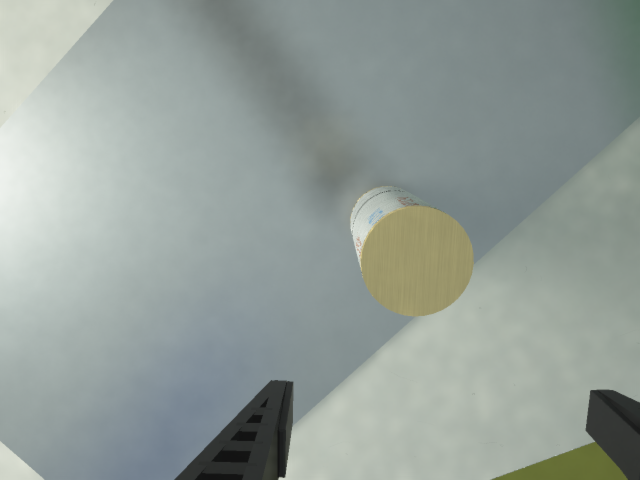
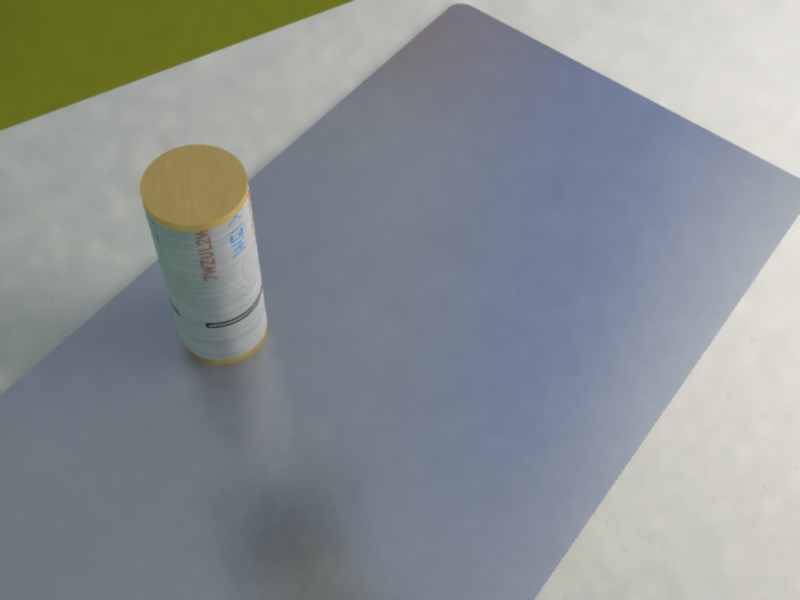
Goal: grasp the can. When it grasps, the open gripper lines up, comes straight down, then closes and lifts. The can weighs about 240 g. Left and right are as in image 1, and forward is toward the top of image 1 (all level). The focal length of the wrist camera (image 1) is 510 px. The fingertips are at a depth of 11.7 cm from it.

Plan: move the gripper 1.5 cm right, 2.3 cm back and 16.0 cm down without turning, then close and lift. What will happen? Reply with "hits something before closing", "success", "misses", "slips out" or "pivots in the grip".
slips out

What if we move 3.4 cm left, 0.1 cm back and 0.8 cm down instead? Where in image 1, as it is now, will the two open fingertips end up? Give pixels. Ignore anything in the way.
(157, 386) and (429, 394)

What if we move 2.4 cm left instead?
(188, 400) and (479, 408)
